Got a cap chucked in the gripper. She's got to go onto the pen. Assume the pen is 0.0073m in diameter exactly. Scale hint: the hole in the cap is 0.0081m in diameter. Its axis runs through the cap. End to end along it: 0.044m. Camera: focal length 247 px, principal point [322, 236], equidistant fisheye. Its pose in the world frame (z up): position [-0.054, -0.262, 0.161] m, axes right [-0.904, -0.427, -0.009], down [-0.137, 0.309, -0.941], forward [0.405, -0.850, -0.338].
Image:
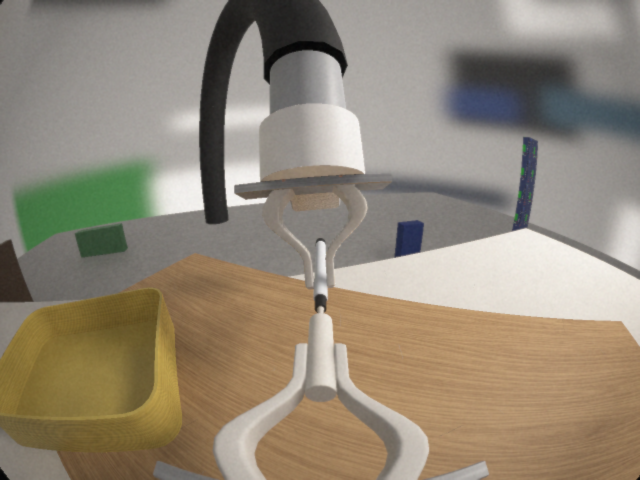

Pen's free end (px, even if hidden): [320, 316]
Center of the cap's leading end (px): [320, 321]
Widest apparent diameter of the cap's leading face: 23 px
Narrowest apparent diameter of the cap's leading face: 17 px
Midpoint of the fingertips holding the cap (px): [320, 348]
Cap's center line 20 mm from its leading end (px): [320, 349]
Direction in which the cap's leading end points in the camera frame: [-0.01, -0.32, 0.95]
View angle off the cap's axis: 38°
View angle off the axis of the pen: 39°
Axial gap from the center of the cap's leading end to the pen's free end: 6.7 mm
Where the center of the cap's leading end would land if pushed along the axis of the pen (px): [320, 313]
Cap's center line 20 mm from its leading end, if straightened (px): [320, 350]
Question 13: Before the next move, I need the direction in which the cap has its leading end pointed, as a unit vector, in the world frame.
[0.43, -0.90, -0.02]
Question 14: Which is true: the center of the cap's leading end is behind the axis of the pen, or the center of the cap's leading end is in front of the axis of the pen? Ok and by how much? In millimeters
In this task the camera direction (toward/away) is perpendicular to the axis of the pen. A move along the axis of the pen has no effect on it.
In front, 1.9 mm
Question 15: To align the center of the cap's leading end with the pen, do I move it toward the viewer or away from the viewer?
Away
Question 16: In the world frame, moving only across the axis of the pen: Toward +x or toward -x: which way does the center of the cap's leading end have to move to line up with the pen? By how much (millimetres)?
+x, 0.1 mm
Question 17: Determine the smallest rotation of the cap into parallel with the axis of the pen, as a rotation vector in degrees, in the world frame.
[-2, -1, 0]
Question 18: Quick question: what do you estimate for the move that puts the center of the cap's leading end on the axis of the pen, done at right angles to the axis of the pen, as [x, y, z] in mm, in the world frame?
[0.1, 0.0, -1.9]
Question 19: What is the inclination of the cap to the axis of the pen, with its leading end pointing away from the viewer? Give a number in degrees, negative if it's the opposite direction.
2
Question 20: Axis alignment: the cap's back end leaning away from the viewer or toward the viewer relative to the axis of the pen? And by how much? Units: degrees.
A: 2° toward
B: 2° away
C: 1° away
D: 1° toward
A
